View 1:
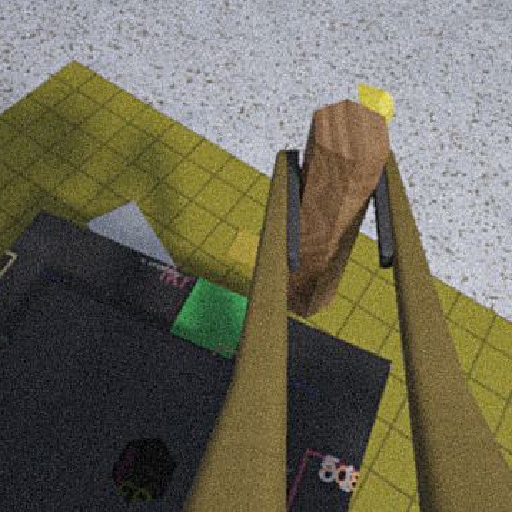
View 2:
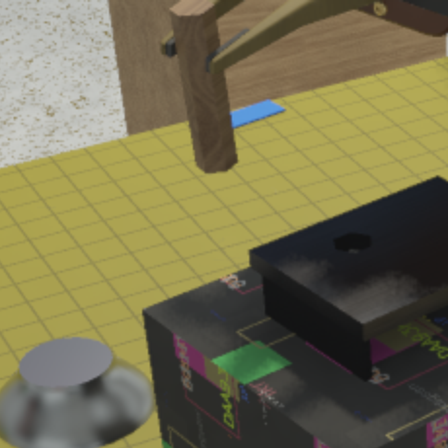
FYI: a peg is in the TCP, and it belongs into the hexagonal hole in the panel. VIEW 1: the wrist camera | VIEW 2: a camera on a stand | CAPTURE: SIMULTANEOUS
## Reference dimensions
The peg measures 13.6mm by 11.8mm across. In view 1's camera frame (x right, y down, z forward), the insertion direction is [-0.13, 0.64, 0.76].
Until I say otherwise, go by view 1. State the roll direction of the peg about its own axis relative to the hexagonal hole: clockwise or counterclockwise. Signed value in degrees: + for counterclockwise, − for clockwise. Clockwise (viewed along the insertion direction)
+24
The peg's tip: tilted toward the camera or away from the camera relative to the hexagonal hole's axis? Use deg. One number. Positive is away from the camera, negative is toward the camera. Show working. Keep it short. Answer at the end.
If it were straight, the peg would be seen about 27° from end-on
It's seen about 30° from end-on
Its upper end leans 30 - 27 = 3° away from the camera, so its tip points toward the camera
=> -3
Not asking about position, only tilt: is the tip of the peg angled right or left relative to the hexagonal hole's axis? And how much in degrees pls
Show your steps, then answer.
Tip at (303, 289)
50 mm back along its center line: (349, 136)
If it were straight, that would be at (344, 147)
The difference has a component of 5.5 px right
At about 6.24 px/mm, that's 5.5 / 6.24 = 0.9 mm
Its upper end leans asin(0.9 / 50) = 1° that way, so its tip points left
=> left, 1°
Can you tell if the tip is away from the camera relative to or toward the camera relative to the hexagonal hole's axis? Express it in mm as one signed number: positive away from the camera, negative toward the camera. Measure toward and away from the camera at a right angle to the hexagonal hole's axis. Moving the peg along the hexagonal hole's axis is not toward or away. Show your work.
View 1: tip at (303, 289), hexagonal hole at (144, 469)
View 2: tip at (217, 164), hexagonal hole at (353, 242)
Let g be the gap along the axis, d the offset away from view 1's camera, and s the offset to the right in view 1
s ≈ 30.5 mm
In view 1 it looks 21.9 mm out along the axis: 0.23 g + 0.89 d - 0.39 s = 21.9
In view 2 it looks 27.2 mm out along the axis: 0.88 g - 0.39 d + 0.27 s = 27.2
Solving: g = 34.4 mm, d = 29.1 mm
=> +29.1
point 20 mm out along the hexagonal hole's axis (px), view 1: (139, 445)
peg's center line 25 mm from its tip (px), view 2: (205, 90)
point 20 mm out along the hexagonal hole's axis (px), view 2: (349, 187)
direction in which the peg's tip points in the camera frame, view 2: [0.09, 0.76, 0.64]
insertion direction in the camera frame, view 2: [0.05, 0.78, 0.62]
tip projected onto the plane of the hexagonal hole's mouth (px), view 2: (228, 259)
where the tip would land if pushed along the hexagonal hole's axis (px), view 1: (286, 350)
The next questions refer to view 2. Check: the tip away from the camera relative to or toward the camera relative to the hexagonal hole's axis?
toward
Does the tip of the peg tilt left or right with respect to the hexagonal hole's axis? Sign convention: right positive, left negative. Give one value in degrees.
+2
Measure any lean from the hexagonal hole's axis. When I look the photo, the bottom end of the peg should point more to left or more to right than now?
left
